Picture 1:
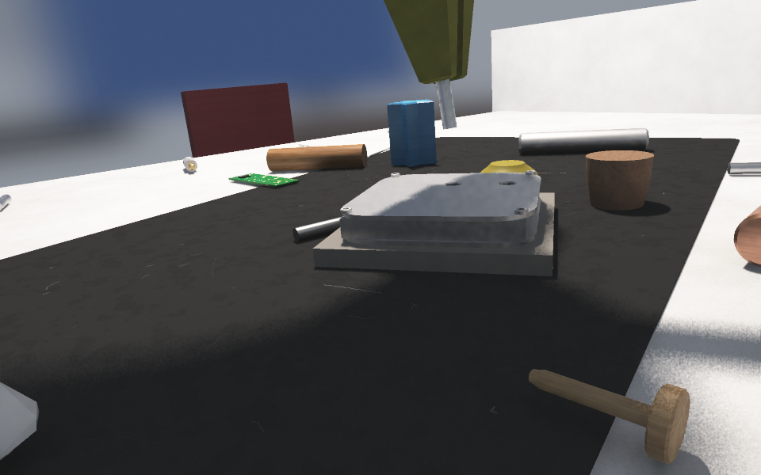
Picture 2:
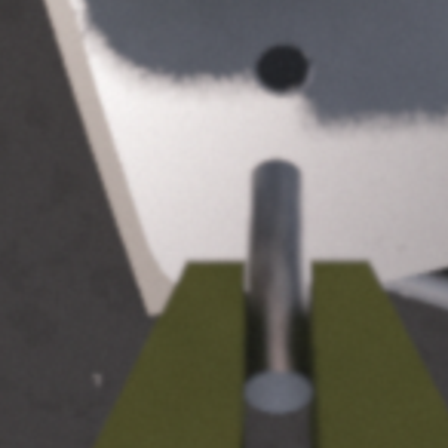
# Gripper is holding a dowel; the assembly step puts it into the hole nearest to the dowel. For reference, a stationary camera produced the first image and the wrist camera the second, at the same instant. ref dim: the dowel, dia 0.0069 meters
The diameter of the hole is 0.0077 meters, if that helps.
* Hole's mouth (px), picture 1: (453, 183)
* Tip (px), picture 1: (450, 128)
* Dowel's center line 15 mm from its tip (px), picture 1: (445, 97)
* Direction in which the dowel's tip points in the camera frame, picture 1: [0.18, 0.97, 0.17]
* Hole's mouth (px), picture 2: (283, 71)
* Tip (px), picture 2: (276, 179)
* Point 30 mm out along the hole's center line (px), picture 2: (301, 179)
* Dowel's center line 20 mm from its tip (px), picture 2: (277, 292)
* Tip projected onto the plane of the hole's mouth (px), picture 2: (263, 82)
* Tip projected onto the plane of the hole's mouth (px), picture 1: (452, 182)

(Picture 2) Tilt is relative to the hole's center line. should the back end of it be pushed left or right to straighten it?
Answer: right

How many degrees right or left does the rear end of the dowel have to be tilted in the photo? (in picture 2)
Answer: 5° right.

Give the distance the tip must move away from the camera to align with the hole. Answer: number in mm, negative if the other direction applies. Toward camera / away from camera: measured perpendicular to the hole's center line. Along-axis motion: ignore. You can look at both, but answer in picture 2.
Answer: -1.3

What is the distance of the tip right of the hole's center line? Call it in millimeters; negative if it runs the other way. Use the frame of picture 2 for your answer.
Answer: -3.1

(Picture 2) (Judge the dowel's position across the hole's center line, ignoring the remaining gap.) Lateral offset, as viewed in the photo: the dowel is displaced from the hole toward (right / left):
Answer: Left

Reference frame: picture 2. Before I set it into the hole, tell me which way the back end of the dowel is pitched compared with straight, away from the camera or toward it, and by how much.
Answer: Away from the camera by 8°

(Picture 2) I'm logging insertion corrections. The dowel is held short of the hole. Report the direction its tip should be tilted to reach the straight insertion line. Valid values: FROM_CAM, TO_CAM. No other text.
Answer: FROM_CAM

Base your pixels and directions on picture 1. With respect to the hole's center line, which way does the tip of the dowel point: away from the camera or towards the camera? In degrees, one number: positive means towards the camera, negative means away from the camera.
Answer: +7

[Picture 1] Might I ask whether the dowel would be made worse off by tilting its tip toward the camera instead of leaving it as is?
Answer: Yes
